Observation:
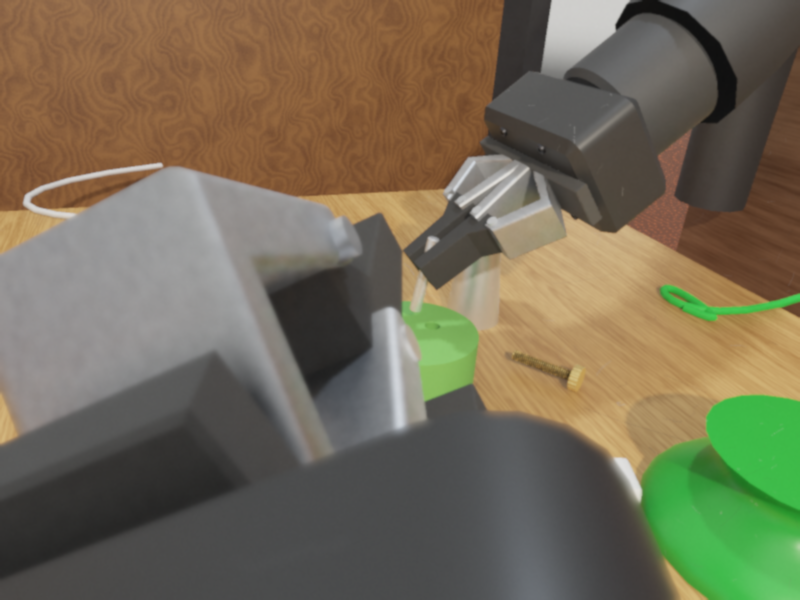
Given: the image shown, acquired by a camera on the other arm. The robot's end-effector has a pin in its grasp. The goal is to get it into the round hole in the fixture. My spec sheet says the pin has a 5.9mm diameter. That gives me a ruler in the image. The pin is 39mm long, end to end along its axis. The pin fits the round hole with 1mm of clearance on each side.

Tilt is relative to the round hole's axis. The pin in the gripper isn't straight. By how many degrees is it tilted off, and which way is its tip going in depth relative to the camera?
5°, tip toward the camera

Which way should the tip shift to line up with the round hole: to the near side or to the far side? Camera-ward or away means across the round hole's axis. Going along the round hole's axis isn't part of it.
far side

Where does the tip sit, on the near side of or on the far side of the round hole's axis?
near side

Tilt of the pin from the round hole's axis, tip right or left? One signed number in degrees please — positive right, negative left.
-9

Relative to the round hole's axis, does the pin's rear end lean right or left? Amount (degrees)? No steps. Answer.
9° right

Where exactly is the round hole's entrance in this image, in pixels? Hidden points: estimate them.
(432, 325)

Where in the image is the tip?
(414, 310)

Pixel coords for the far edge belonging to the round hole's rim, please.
(432, 321)

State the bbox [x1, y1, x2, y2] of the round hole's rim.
[424, 321, 439, 329]

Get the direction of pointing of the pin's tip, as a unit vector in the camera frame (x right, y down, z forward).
[-0.23, 0.90, 0.37]

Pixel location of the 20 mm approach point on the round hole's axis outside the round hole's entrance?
(435, 290)

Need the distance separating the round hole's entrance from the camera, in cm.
32.4 cm

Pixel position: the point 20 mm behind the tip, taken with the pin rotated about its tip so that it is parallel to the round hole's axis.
(417, 274)

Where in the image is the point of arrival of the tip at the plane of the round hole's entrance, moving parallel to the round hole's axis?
(413, 325)

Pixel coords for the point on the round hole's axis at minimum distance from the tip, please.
(433, 310)
